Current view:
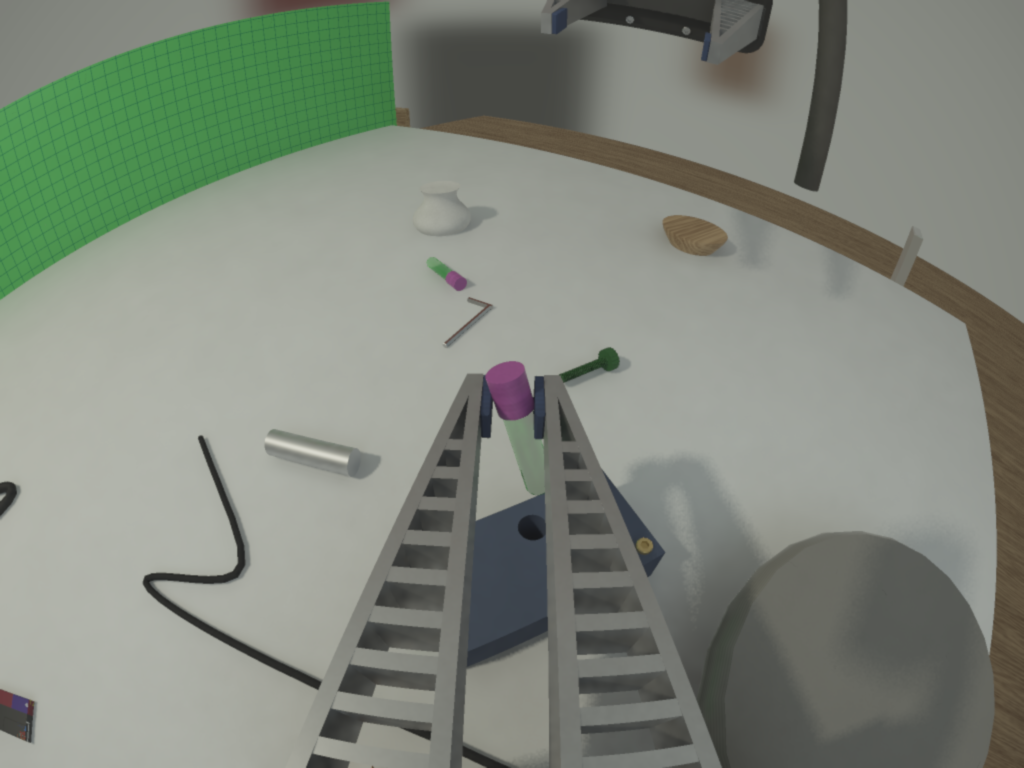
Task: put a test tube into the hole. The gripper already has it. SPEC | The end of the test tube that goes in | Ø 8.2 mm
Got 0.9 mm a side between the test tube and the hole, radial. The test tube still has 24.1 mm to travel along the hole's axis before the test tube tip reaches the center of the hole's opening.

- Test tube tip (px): [539, 486]
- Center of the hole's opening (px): [532, 527]
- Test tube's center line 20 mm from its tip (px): [524, 435]
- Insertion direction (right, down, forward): [-0.01, 0.73, 0.68]
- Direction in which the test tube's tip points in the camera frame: [0.24, 0.81, 0.53]
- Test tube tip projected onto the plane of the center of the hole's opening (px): [535, 526]
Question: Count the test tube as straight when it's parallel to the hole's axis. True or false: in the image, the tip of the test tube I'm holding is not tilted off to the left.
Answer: True
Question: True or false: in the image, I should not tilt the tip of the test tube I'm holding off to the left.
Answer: False
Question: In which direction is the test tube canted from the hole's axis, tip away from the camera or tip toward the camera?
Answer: Toward
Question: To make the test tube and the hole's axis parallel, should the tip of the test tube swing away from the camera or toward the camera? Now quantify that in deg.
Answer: 8° away
